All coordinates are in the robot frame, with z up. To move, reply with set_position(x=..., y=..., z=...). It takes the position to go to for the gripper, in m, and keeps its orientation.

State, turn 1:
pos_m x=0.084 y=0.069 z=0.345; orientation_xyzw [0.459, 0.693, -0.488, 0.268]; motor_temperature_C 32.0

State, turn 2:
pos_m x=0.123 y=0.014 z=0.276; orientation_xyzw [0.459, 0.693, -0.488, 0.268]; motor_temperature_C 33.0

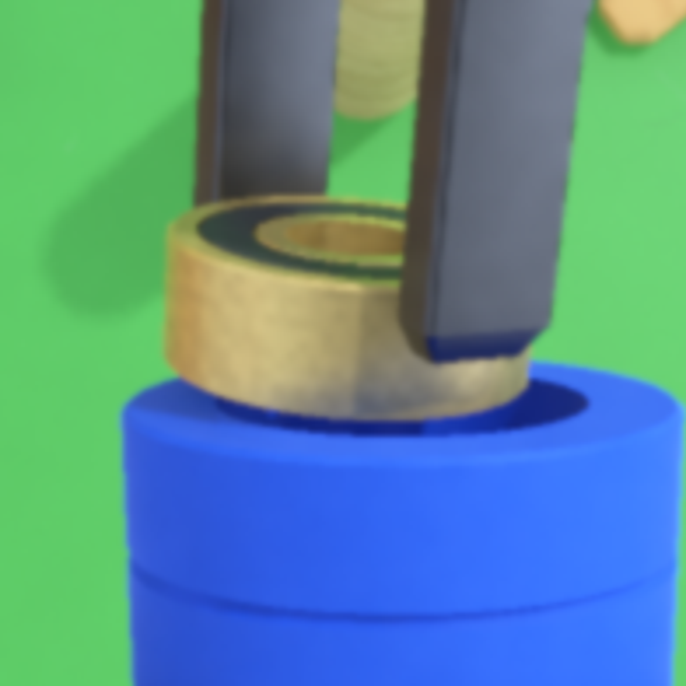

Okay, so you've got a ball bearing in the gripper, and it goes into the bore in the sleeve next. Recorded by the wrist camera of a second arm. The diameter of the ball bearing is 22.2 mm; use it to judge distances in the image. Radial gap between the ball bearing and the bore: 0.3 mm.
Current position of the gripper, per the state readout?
x=0.123 y=0.014 z=0.276
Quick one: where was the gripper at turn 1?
x=0.084 y=0.069 z=0.345
